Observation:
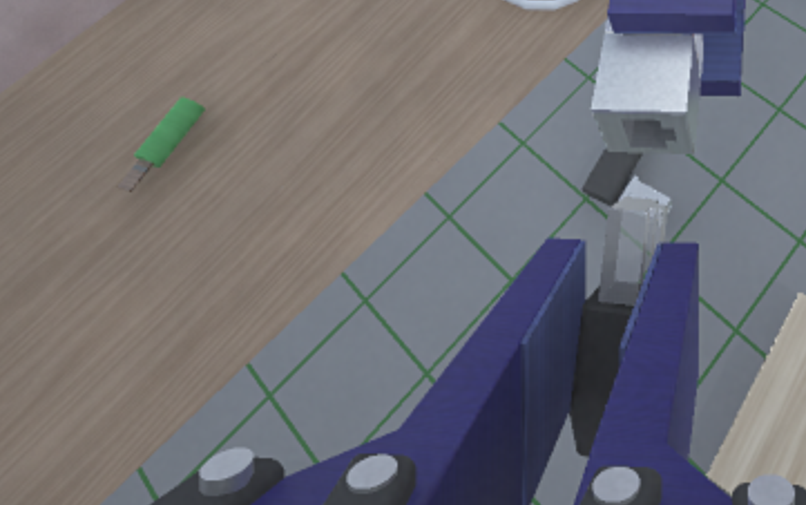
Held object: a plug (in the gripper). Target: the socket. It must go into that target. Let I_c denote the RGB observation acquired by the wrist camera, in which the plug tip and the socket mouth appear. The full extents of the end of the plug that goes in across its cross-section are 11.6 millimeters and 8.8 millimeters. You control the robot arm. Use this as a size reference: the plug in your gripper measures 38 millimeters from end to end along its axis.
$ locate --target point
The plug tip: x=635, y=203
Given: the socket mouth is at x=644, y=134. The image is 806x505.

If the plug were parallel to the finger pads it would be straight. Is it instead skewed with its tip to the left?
No
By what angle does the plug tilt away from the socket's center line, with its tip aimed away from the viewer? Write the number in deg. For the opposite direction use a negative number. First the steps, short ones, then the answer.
If it were straight, the plug would be seen about 71° from end-on
It's seen about 101° from end-on
Its rear end leans 101 - 71 = 30° away from the viewer, so its tip points toward the viewer
Answer: -30
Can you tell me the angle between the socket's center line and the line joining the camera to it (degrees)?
66
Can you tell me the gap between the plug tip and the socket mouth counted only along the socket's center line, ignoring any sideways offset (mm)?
12.3
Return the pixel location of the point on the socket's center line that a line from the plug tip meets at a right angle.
x=636, y=201
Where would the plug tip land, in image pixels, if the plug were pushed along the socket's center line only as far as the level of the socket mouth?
x=643, y=137
